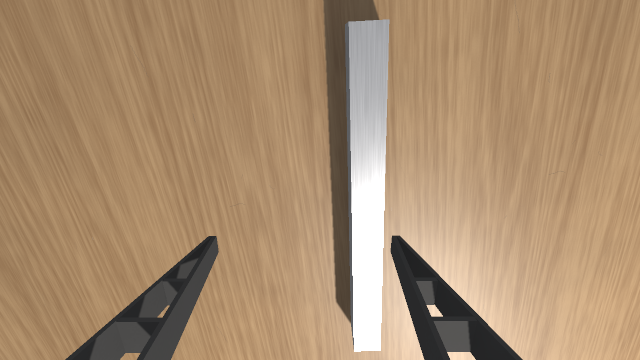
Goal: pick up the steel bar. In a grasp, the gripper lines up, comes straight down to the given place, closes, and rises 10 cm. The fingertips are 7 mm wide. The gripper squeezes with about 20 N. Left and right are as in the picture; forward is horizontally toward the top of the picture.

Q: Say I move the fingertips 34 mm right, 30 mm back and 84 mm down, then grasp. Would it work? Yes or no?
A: Yes
